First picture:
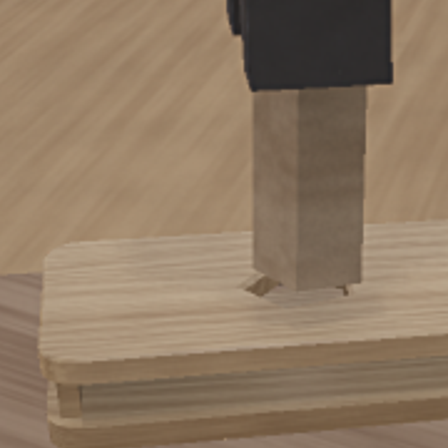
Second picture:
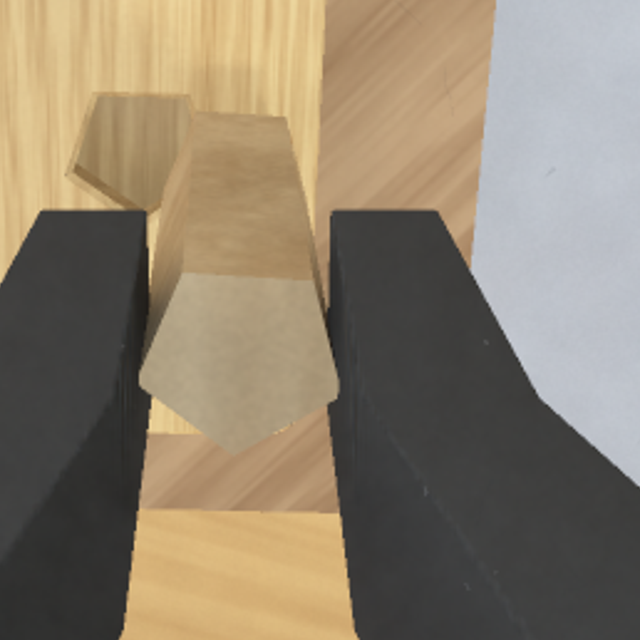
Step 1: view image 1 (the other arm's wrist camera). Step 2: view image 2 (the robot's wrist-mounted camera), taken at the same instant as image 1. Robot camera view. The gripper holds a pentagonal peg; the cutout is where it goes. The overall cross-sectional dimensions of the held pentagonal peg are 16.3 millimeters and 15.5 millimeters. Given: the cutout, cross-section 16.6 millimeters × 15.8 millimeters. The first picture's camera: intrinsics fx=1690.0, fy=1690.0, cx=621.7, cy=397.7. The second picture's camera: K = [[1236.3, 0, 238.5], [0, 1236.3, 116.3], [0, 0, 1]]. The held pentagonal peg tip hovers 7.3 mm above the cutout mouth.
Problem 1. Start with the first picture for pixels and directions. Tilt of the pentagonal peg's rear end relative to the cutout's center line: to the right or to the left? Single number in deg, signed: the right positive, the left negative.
3
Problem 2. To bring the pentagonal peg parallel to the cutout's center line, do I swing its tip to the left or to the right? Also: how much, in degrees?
3° right
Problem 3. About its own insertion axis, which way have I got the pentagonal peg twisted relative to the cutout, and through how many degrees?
Clockwise, through 3 degrees.
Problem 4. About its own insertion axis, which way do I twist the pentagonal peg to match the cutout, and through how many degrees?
Counterclockwise, through 3 degrees.
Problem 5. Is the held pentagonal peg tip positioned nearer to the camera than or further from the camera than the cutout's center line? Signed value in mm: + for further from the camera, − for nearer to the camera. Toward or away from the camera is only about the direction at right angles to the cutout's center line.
-11.2
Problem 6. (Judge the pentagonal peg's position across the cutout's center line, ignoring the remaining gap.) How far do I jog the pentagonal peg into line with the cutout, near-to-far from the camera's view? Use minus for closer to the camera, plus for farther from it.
+11.2 mm
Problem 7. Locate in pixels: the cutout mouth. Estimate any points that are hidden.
(299, 282)
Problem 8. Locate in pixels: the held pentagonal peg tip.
(311, 268)
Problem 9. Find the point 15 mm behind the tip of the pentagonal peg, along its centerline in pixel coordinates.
(313, 174)
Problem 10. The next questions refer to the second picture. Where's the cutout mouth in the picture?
(141, 155)
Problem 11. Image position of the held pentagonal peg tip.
(236, 172)
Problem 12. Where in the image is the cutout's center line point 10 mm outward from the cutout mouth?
(134, 187)
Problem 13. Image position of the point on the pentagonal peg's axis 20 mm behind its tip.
(238, 238)
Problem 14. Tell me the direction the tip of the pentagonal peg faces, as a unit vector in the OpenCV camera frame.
[-0.01, -0.28, 0.96]
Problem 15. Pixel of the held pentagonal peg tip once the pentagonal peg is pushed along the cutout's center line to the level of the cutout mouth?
(236, 149)
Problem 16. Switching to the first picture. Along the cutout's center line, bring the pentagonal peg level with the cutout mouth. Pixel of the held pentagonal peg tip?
(313, 312)
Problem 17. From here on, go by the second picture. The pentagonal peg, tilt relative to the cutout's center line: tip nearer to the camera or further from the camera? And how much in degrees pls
3° further
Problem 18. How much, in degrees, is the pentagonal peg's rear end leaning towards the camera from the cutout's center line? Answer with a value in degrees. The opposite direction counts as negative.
3
